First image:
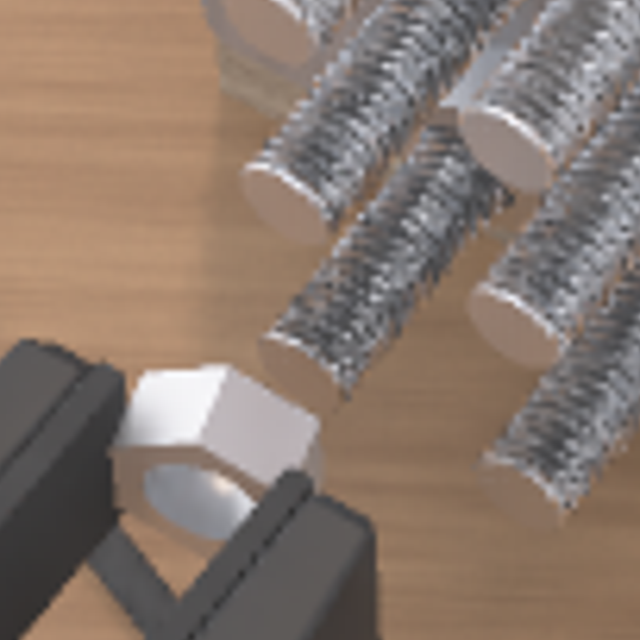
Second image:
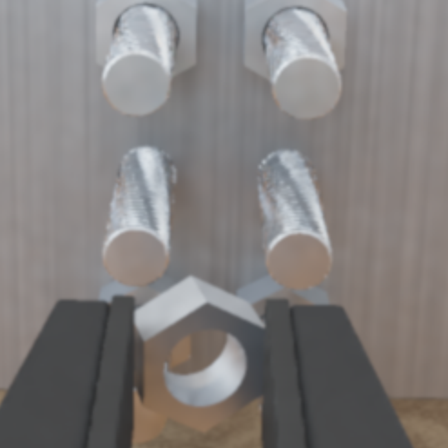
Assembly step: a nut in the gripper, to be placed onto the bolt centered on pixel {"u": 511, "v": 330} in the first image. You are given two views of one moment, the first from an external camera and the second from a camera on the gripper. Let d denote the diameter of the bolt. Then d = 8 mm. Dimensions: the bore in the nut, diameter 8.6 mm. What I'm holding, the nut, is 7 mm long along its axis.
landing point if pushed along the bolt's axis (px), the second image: (191, 277)
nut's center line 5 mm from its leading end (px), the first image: (210, 481)
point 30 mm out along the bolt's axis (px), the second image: (318, 390)
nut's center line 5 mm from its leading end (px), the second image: (200, 360)
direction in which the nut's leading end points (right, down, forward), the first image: [0.33, -0.81, 0.48]
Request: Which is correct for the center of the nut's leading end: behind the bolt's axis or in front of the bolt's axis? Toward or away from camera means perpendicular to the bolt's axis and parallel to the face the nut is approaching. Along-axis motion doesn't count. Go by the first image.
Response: behind
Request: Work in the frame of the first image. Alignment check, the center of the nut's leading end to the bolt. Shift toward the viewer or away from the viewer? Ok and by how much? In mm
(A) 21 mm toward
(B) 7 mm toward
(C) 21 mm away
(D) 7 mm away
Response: B
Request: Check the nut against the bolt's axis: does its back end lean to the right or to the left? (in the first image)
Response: right
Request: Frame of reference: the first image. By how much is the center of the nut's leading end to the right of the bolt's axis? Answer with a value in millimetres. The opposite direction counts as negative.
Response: -11
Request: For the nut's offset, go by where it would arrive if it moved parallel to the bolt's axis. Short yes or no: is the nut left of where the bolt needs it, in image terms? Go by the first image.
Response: Yes
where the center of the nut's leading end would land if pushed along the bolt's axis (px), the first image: (362, 268)
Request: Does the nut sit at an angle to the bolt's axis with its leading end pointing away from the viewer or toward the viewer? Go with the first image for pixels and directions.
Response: away
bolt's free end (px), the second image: (299, 261)
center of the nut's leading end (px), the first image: (235, 424)
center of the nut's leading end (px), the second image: (189, 338)
